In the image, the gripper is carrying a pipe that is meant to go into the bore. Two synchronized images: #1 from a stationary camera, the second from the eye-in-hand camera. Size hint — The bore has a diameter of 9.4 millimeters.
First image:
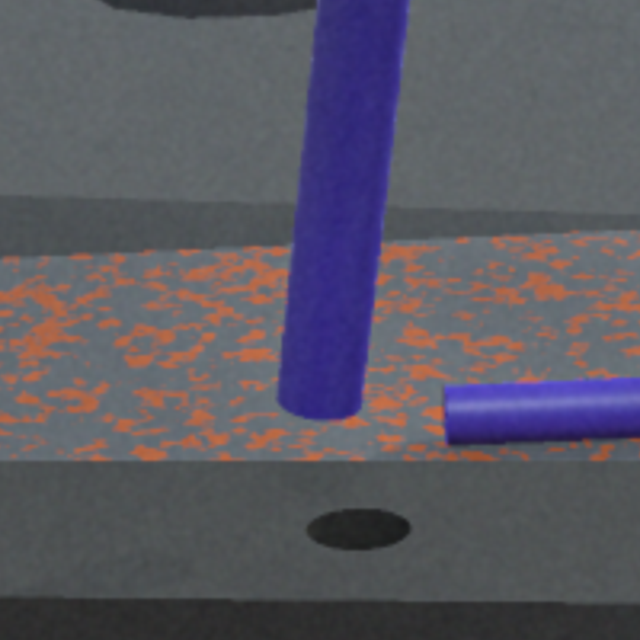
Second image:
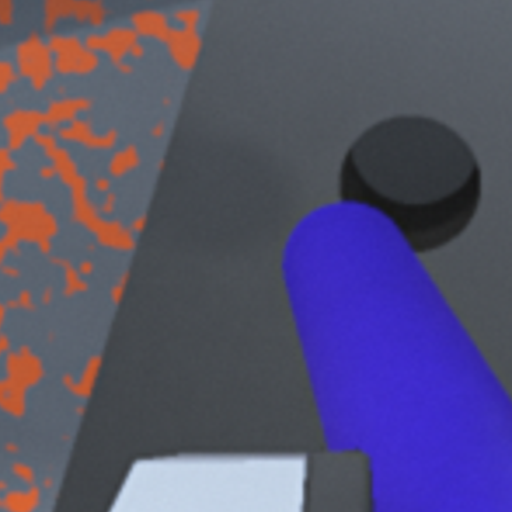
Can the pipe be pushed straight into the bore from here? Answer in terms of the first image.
Not yet. Tilt the pipe's tail end 7.5 degrees to the left and 6.0 degrees away from the viewer, pivoting on its tip. Shift the pipe 3.2 mm to the right and 2.9 mm toward the viewer. Then slide it straight in.
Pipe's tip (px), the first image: (318, 401)
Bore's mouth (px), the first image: (358, 529)
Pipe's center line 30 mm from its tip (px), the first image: (353, 87)
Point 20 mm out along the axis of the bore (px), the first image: (352, 319)
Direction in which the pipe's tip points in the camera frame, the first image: [-0.06, 0.90, 0.44]
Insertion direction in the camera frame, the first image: [0.06, 0.94, 0.33]
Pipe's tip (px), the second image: (346, 264)
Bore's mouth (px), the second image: (410, 184)
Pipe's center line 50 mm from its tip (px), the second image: (446, 490)
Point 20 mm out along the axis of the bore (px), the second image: (400, 266)
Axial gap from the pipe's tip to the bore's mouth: 11.3 mm
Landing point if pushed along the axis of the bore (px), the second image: (355, 218)
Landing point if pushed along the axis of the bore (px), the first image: (323, 516)

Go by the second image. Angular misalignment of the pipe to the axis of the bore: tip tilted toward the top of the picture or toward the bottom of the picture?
Down

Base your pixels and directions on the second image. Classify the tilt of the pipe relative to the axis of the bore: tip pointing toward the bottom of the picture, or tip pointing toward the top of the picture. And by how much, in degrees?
Down, 5.8 degrees
